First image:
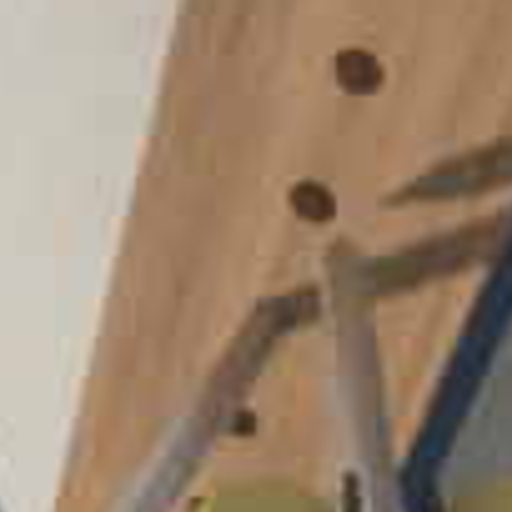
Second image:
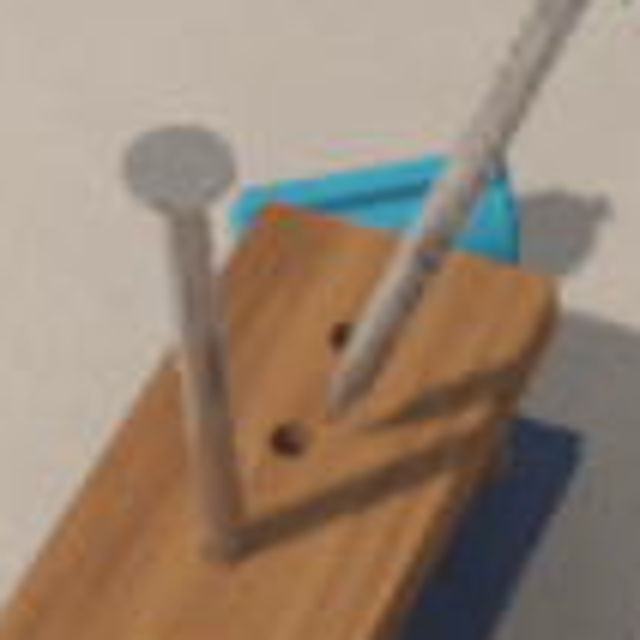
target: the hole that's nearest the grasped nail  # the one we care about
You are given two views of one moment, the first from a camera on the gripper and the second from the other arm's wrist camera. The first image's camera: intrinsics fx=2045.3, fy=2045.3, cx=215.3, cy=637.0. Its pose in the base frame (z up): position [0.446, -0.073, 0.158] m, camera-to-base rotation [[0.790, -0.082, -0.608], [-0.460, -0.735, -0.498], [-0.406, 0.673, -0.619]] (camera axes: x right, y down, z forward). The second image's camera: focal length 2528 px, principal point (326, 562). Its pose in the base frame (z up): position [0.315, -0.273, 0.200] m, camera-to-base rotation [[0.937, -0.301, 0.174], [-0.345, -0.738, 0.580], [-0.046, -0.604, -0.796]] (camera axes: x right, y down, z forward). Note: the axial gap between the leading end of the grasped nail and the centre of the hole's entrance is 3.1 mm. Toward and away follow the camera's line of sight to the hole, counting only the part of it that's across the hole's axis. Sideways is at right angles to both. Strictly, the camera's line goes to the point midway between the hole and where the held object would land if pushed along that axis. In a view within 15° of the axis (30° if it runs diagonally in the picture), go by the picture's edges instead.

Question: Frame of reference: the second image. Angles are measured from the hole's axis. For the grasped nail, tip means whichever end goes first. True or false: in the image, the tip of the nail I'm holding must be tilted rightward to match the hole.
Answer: True

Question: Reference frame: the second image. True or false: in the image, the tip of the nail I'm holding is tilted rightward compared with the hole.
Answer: False
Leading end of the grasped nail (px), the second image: (327, 423)
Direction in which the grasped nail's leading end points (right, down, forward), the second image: [-0.39, 0.67, 0.64]
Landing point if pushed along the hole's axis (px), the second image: (329, 446)

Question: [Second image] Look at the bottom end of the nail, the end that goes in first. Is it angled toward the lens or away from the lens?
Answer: toward

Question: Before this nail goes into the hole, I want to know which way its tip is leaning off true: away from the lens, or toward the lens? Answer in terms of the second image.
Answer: Toward the lens
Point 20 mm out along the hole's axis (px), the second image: (276, 286)
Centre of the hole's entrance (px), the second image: (290, 440)
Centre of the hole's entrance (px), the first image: (312, 202)
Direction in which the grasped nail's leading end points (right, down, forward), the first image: [0.00, -0.57, 0.82]
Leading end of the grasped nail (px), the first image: (339, 237)
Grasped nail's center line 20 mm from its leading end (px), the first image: (352, 350)
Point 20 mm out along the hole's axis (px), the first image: (212, 346)
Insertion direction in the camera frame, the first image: [0.41, -0.67, 0.62]
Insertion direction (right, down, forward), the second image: [0.05, 0.60, 0.80]
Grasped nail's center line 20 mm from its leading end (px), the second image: (421, 255)
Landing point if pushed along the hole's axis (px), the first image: (353, 215)

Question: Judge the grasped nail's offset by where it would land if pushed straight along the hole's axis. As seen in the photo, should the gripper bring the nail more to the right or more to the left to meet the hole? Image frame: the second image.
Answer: It should bring it more to the left.

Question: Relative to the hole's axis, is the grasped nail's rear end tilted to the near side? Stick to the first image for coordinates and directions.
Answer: Yes

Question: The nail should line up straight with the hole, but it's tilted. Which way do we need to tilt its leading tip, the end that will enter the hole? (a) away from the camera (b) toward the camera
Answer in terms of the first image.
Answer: b
